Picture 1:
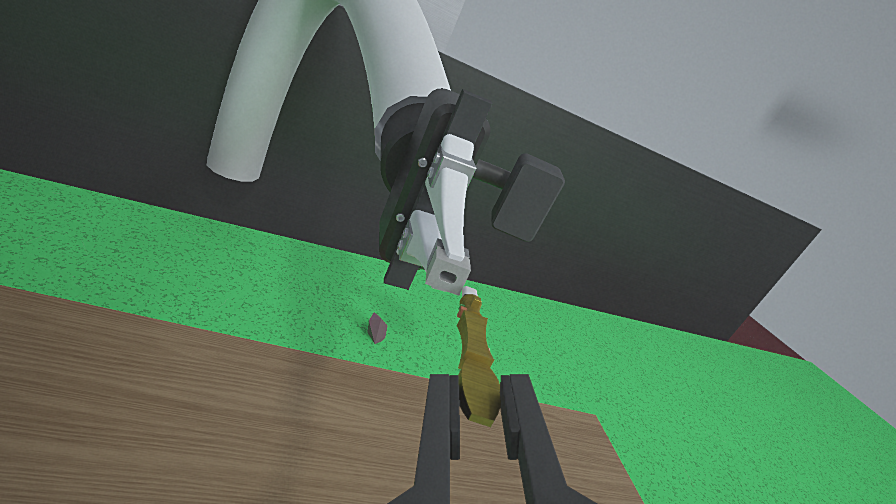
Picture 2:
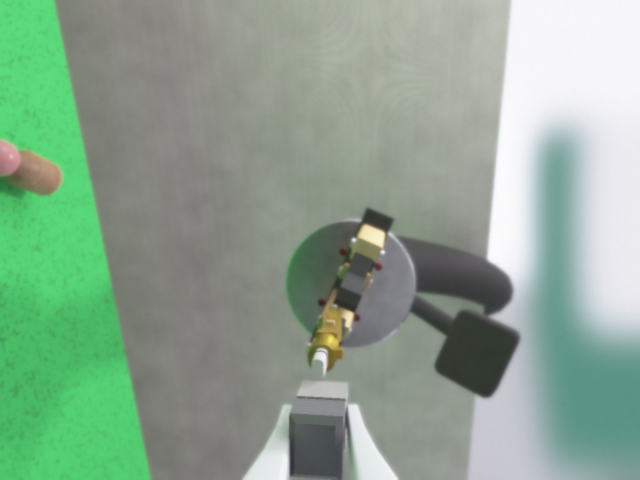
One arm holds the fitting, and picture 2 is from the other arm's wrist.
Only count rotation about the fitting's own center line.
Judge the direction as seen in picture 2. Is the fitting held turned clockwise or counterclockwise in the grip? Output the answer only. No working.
counterclockwise
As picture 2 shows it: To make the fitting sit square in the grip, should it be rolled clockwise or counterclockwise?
clockwise
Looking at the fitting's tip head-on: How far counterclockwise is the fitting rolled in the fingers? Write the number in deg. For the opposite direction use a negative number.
22
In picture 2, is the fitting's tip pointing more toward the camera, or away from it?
toward
